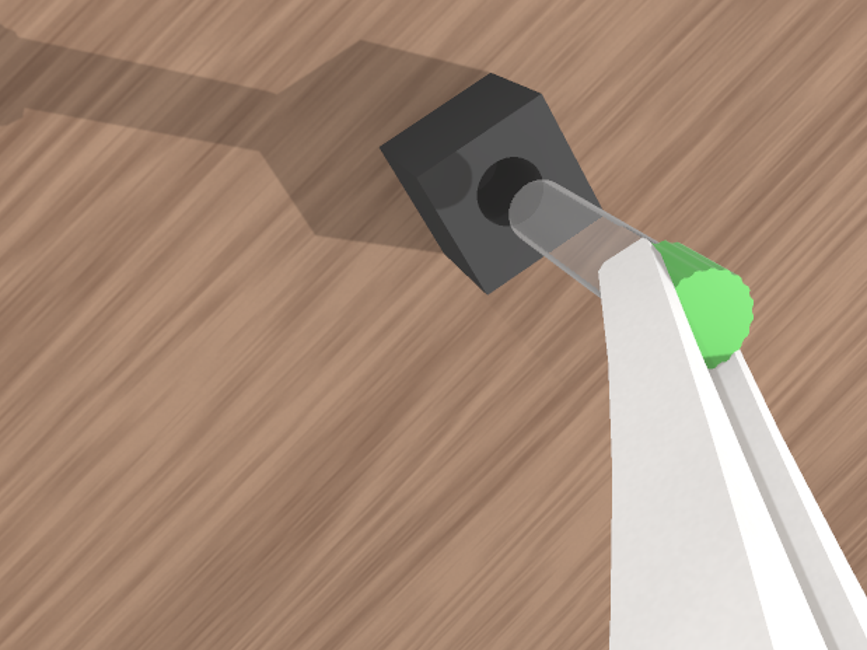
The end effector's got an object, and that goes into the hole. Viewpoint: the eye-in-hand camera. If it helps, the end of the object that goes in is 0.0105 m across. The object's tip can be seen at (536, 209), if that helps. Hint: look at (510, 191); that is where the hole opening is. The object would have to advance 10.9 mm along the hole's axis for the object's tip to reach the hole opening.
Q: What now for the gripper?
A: It's lined up and straight, so push it straight in.
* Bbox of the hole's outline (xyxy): [477, 157, 543, 226]
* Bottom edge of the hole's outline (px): (509, 225)
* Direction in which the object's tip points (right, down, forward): [-0.27, -0.27, 0.92]
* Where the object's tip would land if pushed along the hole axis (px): (511, 192)
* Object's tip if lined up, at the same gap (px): (536, 209)
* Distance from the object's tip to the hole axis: 0.2 mm
